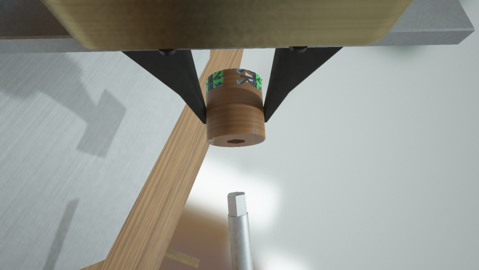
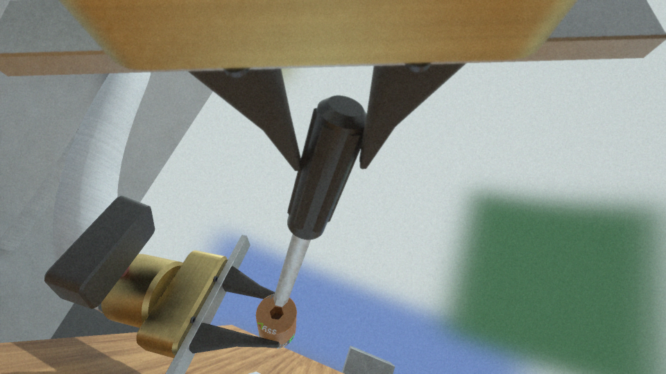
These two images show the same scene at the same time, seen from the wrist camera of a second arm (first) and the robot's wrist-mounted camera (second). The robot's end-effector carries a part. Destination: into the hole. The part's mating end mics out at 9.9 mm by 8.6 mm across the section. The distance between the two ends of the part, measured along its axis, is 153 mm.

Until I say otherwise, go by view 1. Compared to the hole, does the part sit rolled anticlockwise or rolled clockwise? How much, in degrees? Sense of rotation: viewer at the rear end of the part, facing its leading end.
clockwise, 2°
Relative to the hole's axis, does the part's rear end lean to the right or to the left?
right
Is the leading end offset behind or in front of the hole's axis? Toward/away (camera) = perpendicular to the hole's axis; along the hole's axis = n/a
behind
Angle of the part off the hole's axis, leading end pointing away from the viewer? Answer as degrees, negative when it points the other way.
-9
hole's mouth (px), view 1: (235, 141)
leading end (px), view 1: (236, 193)
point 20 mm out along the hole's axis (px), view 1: (237, 181)
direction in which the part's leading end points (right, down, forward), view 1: [-0.09, -0.99, 0.10]
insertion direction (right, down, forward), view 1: [-0.04, -0.97, 0.25]
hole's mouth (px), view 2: (276, 313)
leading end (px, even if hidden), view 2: (280, 300)
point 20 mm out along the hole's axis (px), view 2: (275, 301)
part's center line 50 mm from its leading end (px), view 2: (293, 262)
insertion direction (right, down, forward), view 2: [-0.11, 0.70, 0.71]
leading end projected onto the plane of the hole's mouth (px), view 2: (280, 315)
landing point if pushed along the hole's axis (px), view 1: (234, 143)
